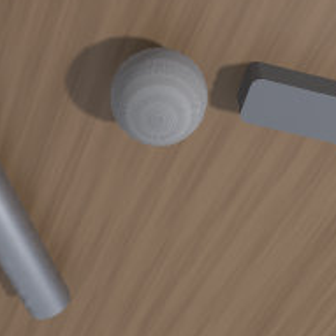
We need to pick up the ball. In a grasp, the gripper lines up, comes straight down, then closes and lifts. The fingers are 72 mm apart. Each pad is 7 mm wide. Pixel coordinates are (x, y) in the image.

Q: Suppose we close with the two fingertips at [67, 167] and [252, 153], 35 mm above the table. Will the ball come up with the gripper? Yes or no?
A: No
